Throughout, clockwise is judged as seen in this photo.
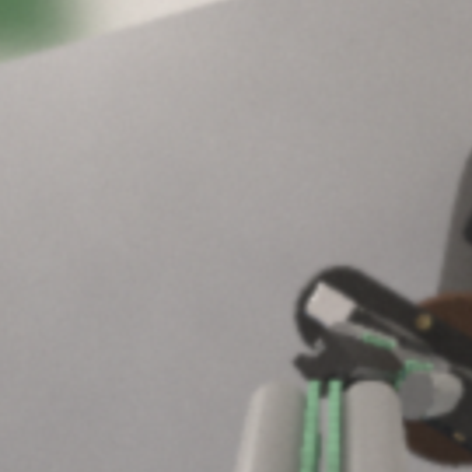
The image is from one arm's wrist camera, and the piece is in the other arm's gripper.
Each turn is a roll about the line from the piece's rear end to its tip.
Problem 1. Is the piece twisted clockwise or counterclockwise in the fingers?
Clockwise

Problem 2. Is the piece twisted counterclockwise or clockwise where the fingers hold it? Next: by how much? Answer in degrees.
17° clockwise
